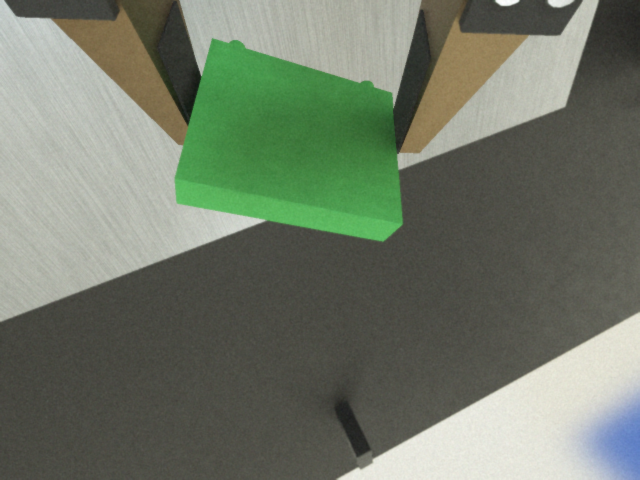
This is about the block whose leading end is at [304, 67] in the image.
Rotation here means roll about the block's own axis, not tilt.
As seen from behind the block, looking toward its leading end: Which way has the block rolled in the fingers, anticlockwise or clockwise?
Clockwise
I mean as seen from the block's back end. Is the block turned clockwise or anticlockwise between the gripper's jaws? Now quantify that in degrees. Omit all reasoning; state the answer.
17 deg clockwise
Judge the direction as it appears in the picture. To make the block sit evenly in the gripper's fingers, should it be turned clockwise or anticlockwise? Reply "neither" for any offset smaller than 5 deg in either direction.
Anticlockwise
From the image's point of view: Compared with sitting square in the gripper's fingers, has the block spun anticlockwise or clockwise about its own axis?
Clockwise
